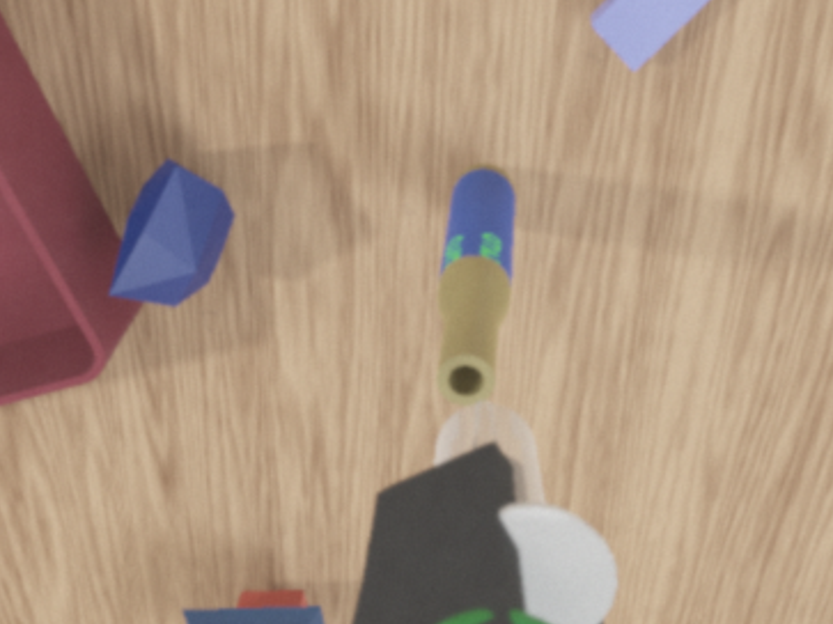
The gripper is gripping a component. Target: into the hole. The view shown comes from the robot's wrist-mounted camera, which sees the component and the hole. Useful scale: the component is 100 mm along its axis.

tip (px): [484, 408]
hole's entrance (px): [465, 380]
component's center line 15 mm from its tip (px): [485, 434]
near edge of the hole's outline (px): [467, 365]
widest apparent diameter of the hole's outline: 36 px
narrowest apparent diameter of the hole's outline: 31 px
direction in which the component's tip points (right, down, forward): [-0.01, -0.38, 0.93]
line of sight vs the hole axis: 31°
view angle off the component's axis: 17°
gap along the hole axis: 9.9 mm
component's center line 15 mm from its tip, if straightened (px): [481, 454]

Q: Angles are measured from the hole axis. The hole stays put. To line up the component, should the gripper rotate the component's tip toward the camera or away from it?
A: Rotate the tip 15° toward the camera.

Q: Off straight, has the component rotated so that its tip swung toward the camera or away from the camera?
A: Away from the camera
